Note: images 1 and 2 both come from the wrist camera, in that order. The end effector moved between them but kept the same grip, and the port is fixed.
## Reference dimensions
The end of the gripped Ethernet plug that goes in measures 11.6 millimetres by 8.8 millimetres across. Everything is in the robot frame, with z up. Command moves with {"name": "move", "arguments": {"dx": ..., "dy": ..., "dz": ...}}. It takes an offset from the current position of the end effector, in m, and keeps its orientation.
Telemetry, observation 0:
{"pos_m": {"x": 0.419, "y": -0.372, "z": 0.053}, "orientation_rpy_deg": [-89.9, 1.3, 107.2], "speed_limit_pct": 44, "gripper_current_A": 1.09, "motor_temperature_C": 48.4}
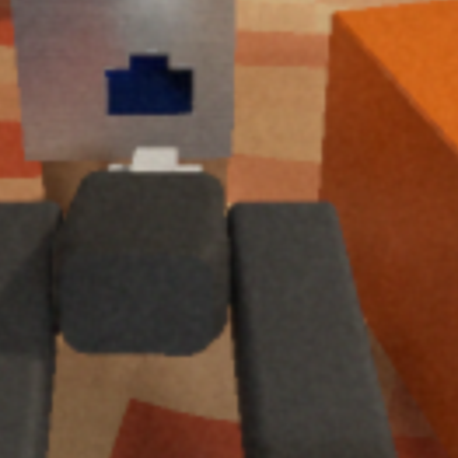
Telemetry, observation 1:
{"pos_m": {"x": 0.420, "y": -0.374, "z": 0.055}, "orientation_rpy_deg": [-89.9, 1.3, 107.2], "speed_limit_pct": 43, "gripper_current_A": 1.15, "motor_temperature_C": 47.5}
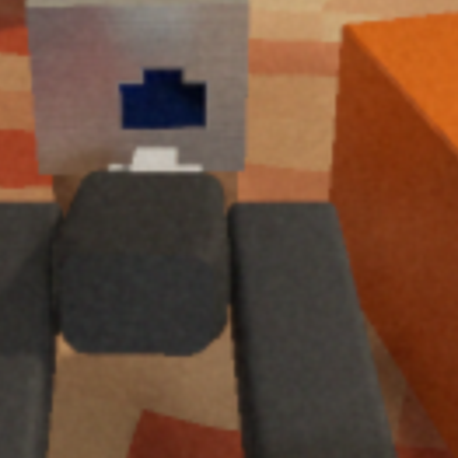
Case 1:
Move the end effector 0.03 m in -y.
{"name": "move", "arguments": {"dx": 0.000, "dy": -0.030, "dz": 0.000}}
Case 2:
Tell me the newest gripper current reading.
1.15 A
